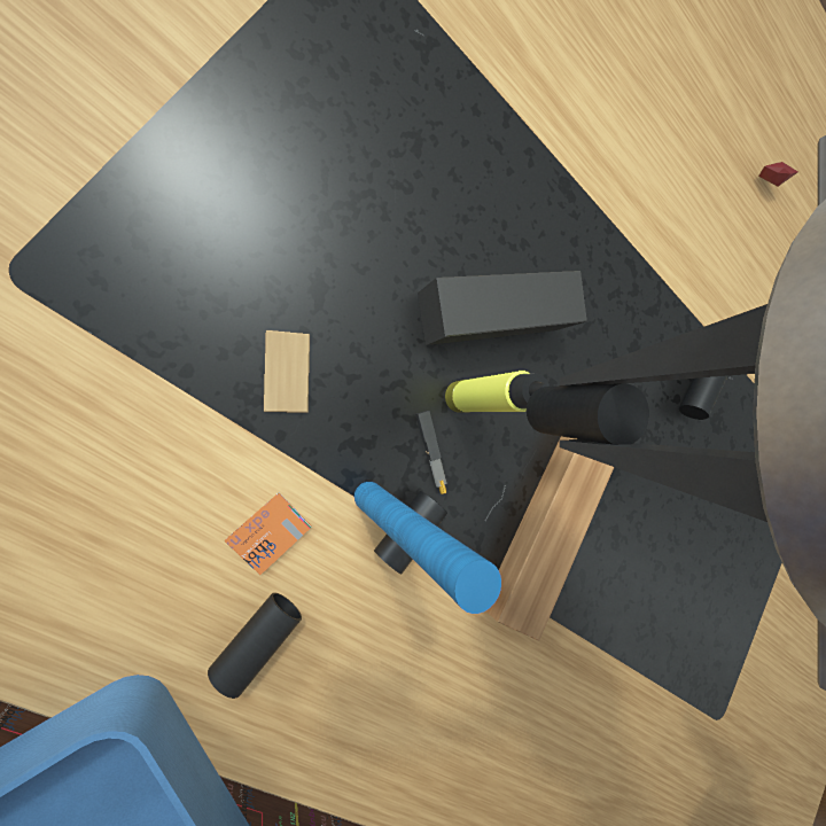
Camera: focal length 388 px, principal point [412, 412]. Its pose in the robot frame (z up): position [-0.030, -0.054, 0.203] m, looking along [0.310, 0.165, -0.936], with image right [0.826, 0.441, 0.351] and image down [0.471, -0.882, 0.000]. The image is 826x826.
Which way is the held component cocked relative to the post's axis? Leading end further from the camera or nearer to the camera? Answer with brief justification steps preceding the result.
If it were straight, the held component would be seen about 40° from end-on
It's seen about 34° from end-on
Its back end leans 40 - 34 = 6° nearer to the camera, so its leading end points further from the camera
Final answer: Further
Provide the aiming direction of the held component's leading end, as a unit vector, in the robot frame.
[0.07, 0.08, -0.99]
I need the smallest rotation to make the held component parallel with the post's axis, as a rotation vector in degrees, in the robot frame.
[-5, 4, 0]
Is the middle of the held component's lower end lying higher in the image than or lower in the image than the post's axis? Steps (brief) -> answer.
Leading end at [546, 410], post at [545, 389]
Gap along the axis ≈ 1.1 mm
Pushed straight on, it lands at [544, 410]
Its miss has a component of 20.7 px toward the bottom of the picture
Scale that way ≈ 2.48 px/mm
Offset = 20.7 / 2.48 = 8.3 mm
Final answer: Lower
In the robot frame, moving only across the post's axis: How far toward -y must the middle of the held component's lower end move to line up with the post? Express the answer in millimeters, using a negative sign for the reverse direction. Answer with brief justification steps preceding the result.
Move toward the bottom of the picture ≈ -8.3 mm, along [0.51, -0.86, 0.00]
Move further from the camera ≈ 0.7 mm, along [0.86, 0.51, 0.00]
y: -8.3 × -0.86 + 0.7 × 0.51 = 7.5 mm
Final answer: -7.5
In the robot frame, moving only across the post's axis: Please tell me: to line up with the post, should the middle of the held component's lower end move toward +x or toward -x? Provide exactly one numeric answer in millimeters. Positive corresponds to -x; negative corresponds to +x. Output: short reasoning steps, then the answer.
Move toward the bottom of the picture ≈ -8.3 mm, along [0.51, -0.86, 0.00]
Move further from the camera ≈ 0.7 mm, along [0.86, 0.51, 0.00]
x: -8.3 × 0.51 + 0.7 × 0.86 = -3.6 mm
Final answer: +3.6
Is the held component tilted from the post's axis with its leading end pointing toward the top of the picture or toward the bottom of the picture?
Up
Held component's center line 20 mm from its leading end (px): [580, 412]
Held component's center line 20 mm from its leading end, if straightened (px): [585, 409]
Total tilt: 6°
